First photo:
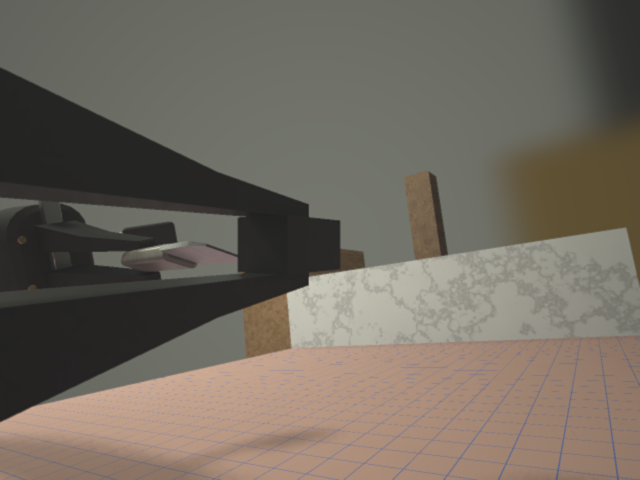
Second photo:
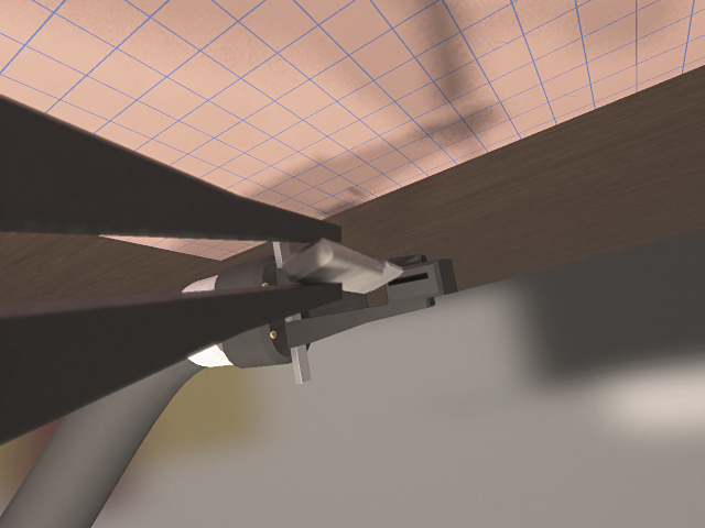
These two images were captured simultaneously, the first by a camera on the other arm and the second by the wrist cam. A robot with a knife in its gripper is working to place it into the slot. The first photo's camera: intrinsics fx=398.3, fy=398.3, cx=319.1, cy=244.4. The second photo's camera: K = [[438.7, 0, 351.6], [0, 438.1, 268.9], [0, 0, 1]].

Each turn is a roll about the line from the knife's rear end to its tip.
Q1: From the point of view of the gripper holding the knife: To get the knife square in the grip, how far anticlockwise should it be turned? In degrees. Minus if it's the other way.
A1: -29
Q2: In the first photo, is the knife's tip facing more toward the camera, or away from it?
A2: Toward
